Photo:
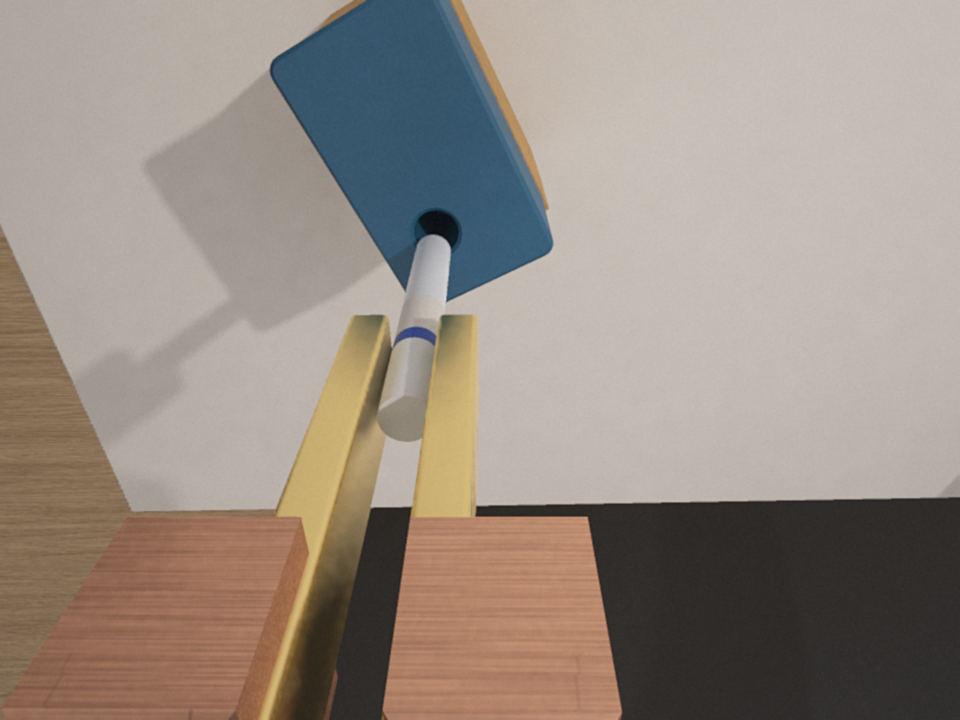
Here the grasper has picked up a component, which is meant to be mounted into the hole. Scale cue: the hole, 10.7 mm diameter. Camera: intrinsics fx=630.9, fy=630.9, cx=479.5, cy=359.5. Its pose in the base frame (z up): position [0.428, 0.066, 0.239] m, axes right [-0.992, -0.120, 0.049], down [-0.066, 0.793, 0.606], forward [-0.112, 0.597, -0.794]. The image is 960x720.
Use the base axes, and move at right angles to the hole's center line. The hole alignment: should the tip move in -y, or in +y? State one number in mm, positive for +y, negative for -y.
-4.1
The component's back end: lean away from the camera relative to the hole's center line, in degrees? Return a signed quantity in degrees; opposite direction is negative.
0
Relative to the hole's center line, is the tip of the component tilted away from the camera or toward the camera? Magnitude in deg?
0 deg
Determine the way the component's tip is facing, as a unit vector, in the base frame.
[-0.06, 0.12, -0.99]
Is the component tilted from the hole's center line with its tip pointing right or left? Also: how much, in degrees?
1 deg left
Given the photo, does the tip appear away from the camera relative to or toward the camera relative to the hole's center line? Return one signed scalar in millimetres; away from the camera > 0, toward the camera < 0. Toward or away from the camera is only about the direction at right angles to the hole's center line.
4.1
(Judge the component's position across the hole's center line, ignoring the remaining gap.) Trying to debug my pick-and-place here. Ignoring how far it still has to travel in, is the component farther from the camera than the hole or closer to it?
Farther
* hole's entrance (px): x=436, y=233
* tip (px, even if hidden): x=433, y=250
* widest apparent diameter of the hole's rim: 46 px
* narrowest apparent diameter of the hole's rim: 43 px
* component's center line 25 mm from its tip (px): x=426, y=293
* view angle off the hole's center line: 20 deg
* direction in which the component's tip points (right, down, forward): [0.00, -0.50, 0.86]
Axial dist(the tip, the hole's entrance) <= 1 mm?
yes
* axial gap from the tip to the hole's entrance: 0.2 mm
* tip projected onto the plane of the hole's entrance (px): x=433, y=249
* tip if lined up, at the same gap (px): x=436, y=233
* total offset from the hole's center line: 4.1 mm
